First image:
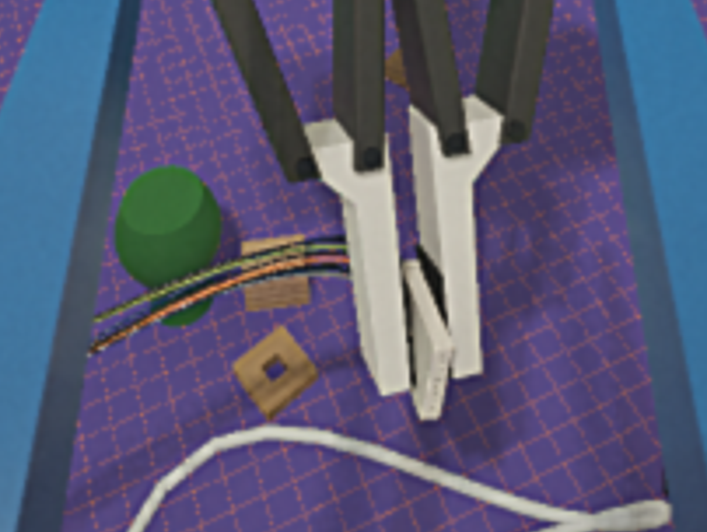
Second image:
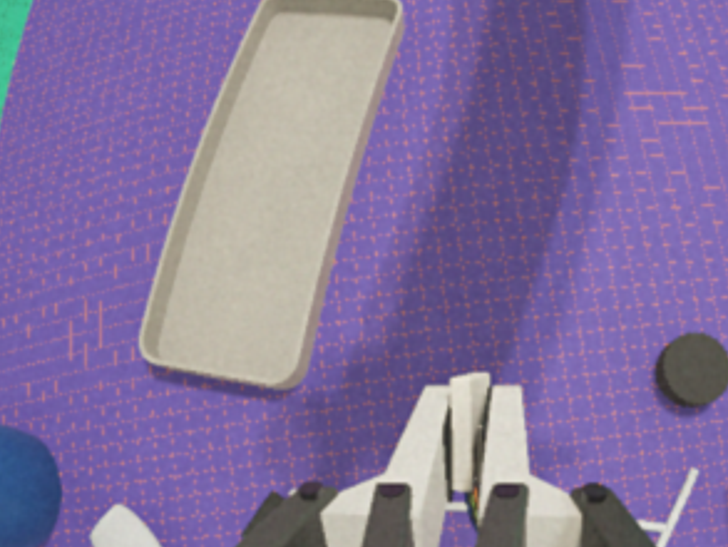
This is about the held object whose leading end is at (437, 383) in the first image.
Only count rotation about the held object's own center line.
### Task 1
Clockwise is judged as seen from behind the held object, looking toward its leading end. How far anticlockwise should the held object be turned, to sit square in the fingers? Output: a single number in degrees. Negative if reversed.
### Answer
-10

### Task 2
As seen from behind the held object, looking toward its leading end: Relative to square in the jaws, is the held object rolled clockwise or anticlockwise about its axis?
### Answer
Anticlockwise

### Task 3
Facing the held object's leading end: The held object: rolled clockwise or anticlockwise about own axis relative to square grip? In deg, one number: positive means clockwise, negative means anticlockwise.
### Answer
+10
